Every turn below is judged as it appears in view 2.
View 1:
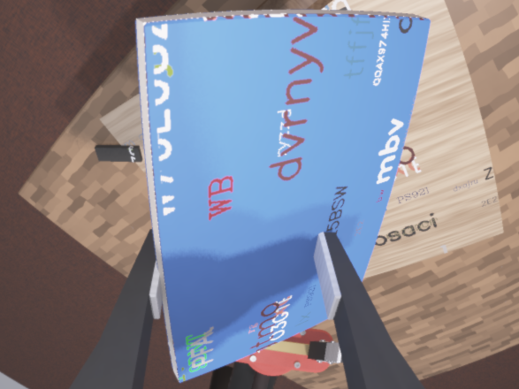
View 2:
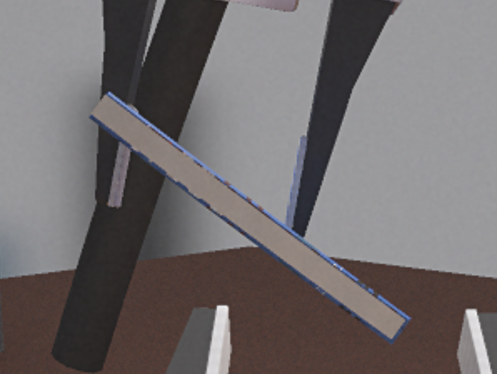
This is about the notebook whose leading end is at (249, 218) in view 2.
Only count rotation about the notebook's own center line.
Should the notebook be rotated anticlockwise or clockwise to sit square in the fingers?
Anticlockwise
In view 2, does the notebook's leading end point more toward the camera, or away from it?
Toward
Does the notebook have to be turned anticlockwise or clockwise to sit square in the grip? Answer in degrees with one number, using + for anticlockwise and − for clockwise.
27
